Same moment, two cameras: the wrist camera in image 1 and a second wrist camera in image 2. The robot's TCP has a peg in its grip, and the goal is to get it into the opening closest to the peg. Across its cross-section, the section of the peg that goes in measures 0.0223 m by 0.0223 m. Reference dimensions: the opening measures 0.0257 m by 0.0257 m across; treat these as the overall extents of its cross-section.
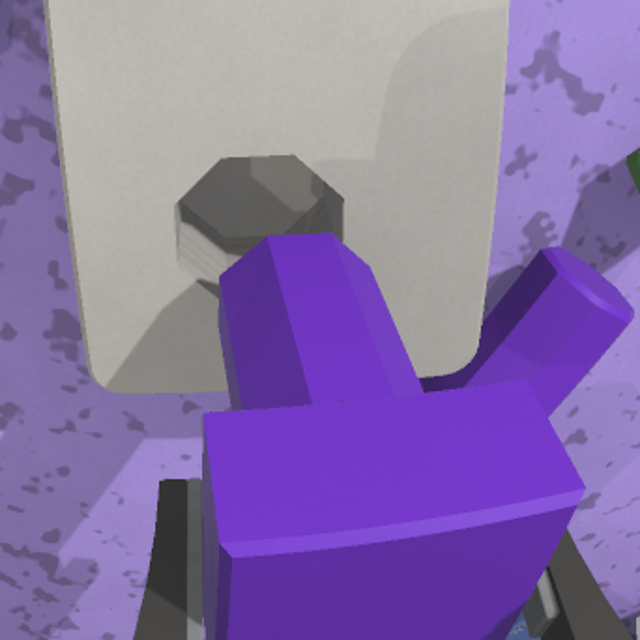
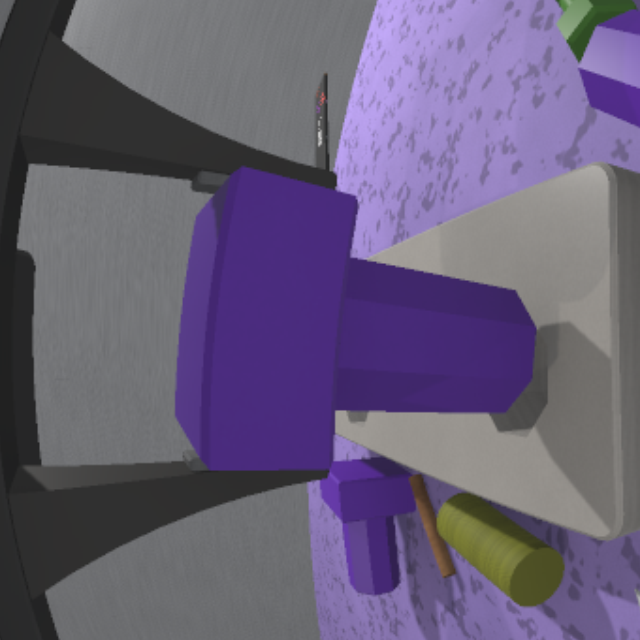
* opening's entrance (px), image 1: (259, 233)
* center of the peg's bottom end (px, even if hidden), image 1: (292, 291)
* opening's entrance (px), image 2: (510, 372)
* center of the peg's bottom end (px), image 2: (499, 350)
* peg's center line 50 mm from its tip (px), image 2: (232, 320)
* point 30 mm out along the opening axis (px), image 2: (370, 376)
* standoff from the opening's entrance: 6.6 mm
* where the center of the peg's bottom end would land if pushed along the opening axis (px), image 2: (527, 350)
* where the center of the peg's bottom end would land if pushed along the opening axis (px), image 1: (288, 269)
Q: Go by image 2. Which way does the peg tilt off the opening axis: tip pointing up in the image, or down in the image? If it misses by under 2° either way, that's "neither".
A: down
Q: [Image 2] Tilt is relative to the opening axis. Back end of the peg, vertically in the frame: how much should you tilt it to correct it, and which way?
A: 5°, down
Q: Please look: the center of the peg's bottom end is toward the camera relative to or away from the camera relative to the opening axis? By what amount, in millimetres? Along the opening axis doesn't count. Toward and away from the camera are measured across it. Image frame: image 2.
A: toward, 6.7 mm
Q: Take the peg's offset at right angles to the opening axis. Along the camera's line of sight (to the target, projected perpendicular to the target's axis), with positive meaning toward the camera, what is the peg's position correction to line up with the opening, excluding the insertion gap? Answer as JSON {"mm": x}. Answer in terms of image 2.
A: {"mm": -6.7}
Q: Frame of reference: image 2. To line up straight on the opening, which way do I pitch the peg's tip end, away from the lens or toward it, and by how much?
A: Toward the lens, 7°
